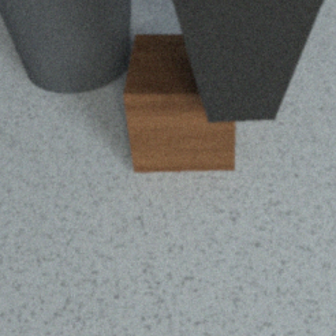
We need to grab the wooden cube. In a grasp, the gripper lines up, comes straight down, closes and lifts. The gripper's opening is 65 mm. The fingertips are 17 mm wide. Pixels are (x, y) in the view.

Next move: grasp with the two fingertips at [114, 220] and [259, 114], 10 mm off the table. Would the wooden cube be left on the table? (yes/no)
yes
